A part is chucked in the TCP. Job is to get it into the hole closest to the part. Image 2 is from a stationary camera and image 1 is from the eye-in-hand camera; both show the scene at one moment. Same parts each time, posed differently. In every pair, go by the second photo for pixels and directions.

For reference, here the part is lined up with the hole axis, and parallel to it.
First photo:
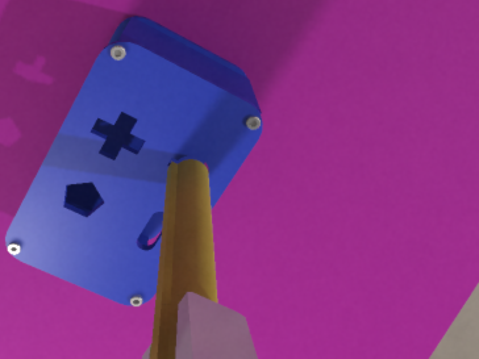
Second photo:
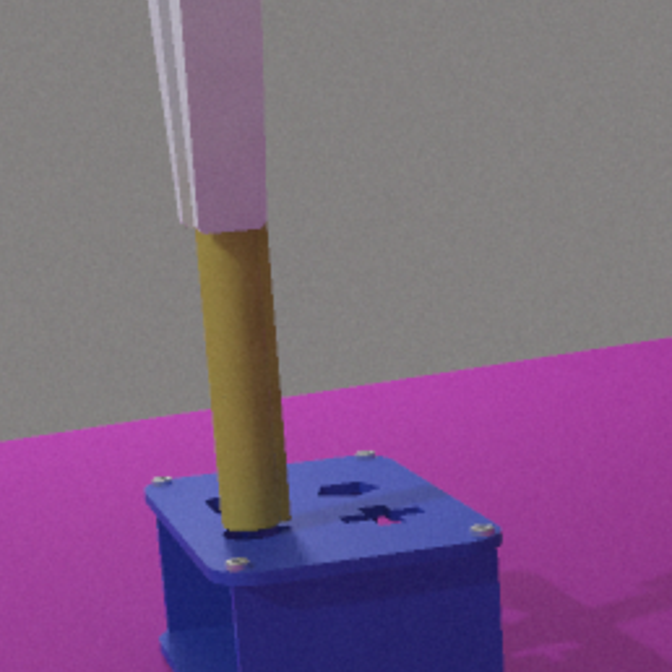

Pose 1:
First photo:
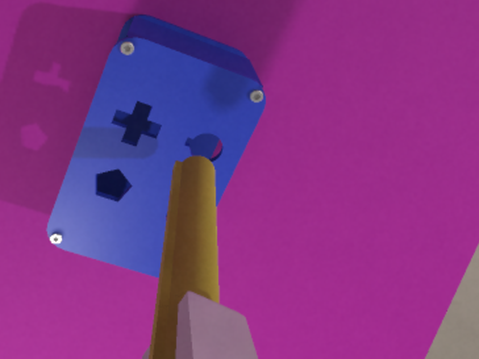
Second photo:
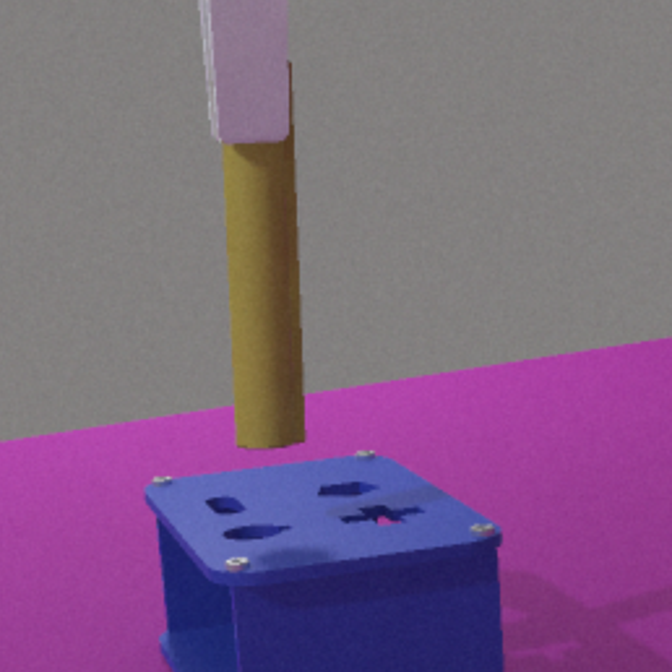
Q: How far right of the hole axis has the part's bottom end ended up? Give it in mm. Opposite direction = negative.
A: 5
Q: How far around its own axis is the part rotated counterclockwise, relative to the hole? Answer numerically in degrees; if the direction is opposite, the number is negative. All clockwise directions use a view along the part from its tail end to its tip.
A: 2
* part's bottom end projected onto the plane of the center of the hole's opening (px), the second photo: x=273, y=529
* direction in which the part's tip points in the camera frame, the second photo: [0.04, 0.98, 0.21]
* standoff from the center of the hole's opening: 19 mm

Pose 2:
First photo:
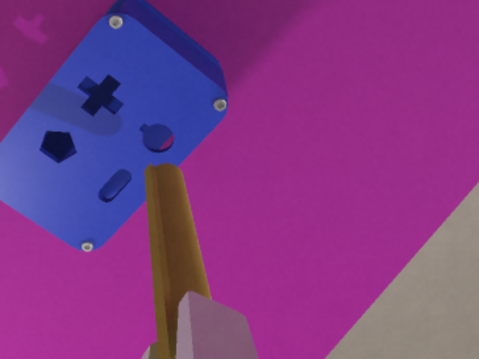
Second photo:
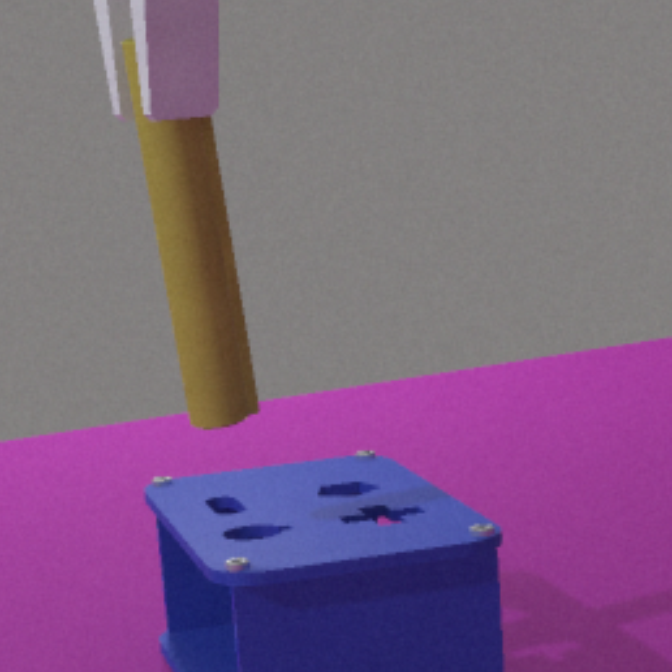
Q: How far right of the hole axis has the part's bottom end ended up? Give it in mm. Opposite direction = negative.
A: -5
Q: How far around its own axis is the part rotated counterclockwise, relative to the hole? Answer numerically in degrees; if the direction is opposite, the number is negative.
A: -1
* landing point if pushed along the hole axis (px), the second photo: x=230, y=536
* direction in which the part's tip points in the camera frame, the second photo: [0.15, 0.92, 0.37]
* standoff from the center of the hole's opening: 26 mm

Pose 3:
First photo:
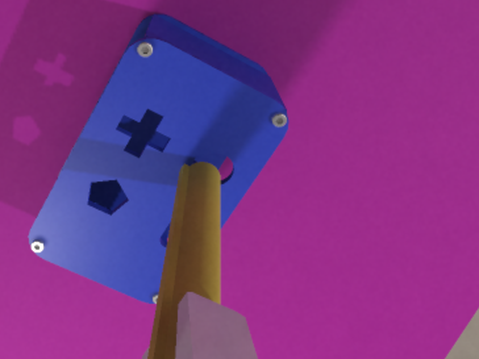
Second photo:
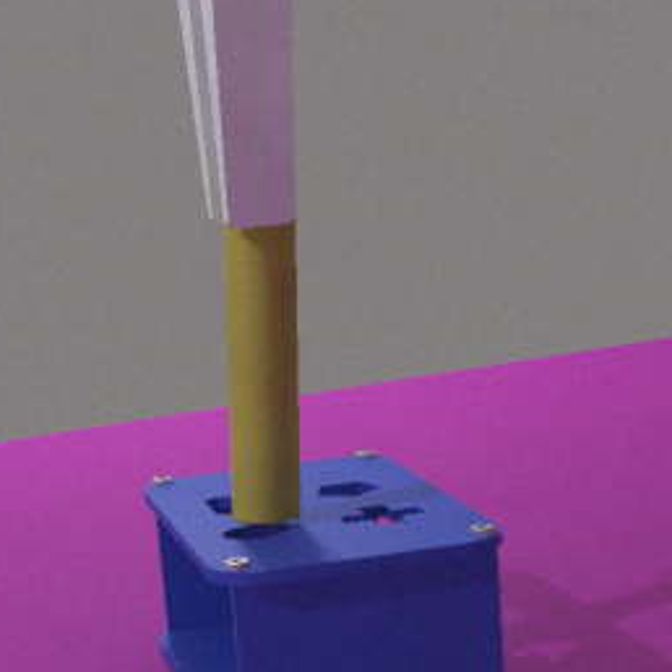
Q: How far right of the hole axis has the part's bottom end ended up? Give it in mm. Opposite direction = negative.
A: 2
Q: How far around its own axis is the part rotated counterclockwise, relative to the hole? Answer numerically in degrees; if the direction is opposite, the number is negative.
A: 0
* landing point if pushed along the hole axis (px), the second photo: x=262, y=526
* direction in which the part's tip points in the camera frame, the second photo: [0.02, 0.97, 0.23]
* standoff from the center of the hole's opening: 2 mm
